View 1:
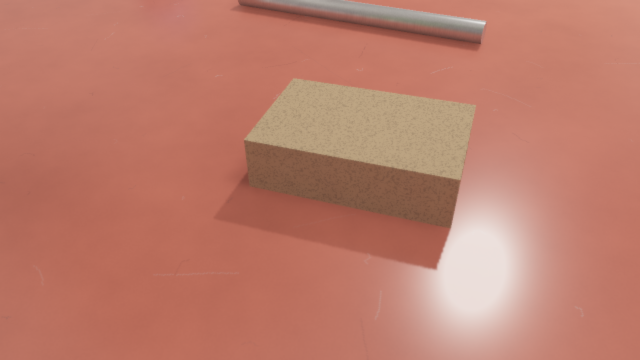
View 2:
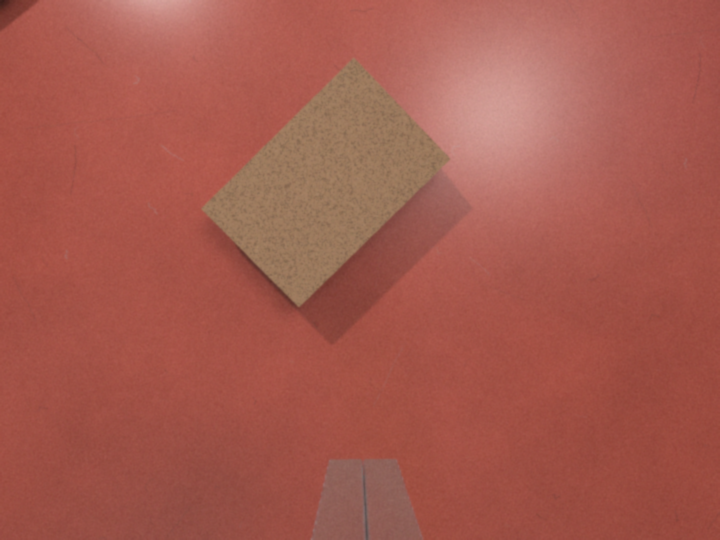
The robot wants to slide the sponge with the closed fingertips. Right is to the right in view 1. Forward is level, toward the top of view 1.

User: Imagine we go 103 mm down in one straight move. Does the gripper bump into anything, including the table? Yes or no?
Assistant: No
